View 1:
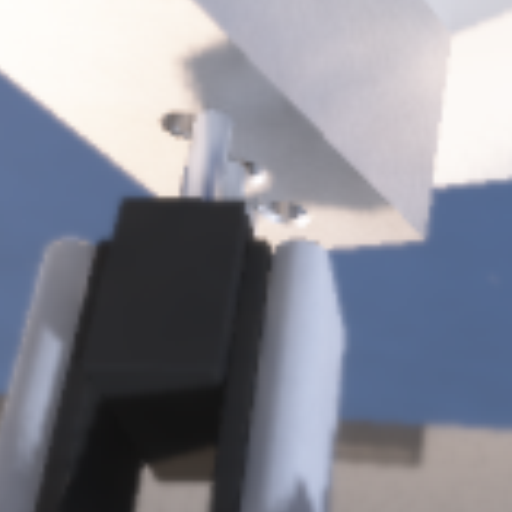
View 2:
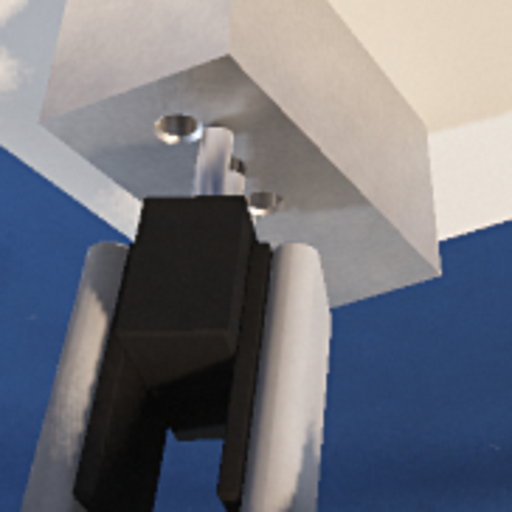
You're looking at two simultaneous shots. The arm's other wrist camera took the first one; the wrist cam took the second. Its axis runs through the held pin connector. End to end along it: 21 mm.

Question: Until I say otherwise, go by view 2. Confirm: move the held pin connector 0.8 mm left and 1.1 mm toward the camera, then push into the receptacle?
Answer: No. Tilt the held pin connector's tail end 4° right and 2° toward the camera, pivoting on its leading end. Turn it 23° counterclockwise, as seen from its tail end. Then make that move, and guide it straight in.
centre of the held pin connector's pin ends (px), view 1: [229, 169]
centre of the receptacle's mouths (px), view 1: [239, 172]
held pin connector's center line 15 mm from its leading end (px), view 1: [197, 347]
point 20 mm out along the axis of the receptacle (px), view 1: [178, 415]
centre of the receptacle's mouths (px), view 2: [222, 168]
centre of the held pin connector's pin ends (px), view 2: [230, 178]
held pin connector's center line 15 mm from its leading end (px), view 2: [208, 322]
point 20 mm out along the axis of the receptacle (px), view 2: [208, 364]
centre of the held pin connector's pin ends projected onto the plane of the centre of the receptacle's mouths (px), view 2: [230, 174]
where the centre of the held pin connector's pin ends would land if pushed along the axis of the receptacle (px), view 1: [230, 164]
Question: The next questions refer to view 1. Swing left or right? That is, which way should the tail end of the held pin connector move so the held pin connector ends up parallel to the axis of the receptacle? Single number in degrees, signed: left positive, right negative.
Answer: 4
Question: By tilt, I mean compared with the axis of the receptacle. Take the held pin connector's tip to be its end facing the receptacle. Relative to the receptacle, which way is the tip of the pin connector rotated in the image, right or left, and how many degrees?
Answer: Left, 4 degrees
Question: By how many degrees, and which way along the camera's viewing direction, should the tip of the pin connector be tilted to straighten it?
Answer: 2° toward the camera
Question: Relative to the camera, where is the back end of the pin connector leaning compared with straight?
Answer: Toward the camera
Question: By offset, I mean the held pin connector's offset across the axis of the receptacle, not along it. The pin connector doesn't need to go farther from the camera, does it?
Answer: Yes, it does.
